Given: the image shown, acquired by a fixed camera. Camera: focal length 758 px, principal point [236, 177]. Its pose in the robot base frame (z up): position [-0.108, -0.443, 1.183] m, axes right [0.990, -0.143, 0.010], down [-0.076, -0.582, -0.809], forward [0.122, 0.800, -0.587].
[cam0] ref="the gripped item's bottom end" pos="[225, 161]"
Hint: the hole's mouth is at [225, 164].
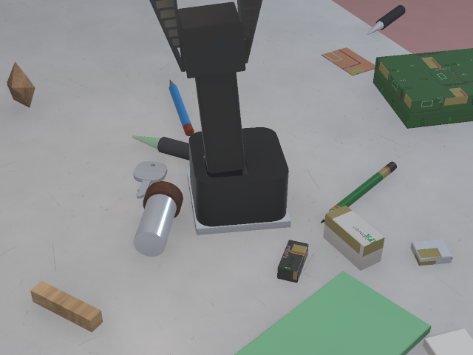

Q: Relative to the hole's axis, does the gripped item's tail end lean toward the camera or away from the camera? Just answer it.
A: Away

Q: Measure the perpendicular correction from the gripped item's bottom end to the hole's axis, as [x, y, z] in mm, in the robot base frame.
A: [0.3, 0.0, 0.0]

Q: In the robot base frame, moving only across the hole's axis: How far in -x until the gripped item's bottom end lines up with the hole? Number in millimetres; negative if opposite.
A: -0.3

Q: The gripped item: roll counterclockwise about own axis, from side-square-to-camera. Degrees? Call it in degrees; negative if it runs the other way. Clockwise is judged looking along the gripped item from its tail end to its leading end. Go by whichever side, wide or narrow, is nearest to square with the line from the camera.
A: 3

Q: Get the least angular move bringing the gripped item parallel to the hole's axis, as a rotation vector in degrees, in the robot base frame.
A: [4, 5, 0]

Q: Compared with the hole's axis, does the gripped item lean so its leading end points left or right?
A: Right

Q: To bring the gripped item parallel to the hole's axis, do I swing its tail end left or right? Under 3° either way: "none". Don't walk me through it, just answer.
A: Right

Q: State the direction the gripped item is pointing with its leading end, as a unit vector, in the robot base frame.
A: [0.09, -0.07, -0.99]
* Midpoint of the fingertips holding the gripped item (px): [213, 63]
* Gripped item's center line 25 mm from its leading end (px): [221, 132]
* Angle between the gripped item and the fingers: 16°
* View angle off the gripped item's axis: 59°
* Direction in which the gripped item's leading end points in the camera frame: [0.09, 0.84, 0.54]
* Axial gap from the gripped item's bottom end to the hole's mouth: 2.2 mm
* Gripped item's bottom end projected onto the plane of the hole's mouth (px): [225, 164]
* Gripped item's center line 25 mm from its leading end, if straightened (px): [225, 133]
